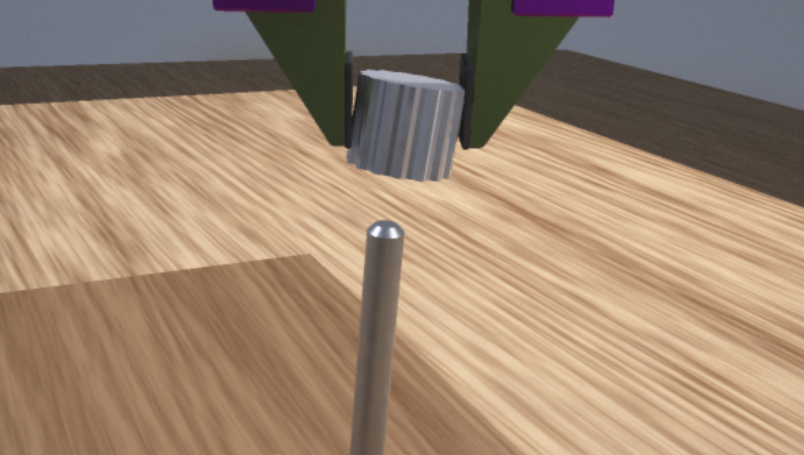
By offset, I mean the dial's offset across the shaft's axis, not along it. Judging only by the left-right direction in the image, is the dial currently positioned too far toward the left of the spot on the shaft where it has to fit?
No

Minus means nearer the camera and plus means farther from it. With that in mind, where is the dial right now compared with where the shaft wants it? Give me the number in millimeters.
+7.7 mm

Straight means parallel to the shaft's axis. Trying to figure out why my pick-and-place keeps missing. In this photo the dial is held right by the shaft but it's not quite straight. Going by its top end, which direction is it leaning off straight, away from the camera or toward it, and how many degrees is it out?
Away from the camera, 4.5°

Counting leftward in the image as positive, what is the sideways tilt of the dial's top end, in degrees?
-4.5°

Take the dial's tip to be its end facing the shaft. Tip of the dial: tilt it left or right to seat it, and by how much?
Right by 4.5°

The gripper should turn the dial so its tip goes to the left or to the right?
So the tip goes to the right.
